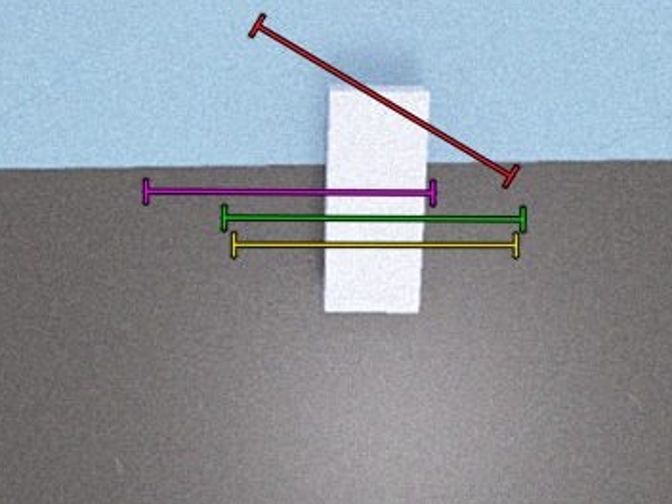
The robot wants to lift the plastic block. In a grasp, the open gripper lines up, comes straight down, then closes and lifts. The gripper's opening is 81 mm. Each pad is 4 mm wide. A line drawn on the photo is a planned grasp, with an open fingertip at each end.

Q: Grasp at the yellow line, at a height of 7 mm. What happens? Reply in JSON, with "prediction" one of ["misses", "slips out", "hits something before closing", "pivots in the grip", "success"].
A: {"prediction": "success"}
